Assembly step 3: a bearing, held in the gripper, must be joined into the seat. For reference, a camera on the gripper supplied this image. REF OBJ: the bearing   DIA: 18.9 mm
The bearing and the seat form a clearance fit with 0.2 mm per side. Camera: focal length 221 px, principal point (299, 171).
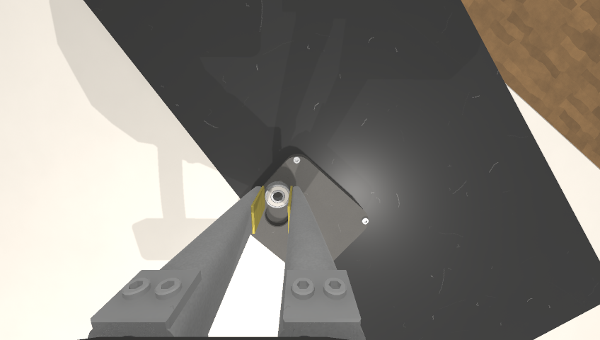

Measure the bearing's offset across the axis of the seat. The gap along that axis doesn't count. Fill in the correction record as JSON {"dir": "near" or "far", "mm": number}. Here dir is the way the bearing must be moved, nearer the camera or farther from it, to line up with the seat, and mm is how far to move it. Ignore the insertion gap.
{"dir": "far", "mm": 18.1}

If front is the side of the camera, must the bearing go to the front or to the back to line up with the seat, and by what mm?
To the back, 18.1 mm.
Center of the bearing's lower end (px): (277, 193)
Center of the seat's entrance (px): (277, 214)
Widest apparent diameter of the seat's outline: 25 px
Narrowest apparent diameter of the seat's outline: 23 px
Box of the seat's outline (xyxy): [265, 203, 289, 226]
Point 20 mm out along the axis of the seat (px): (274, 225)
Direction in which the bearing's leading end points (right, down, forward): [-0.16, -0.32, 0.94]
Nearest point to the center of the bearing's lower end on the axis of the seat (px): (276, 217)
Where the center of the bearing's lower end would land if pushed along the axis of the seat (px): (278, 191)
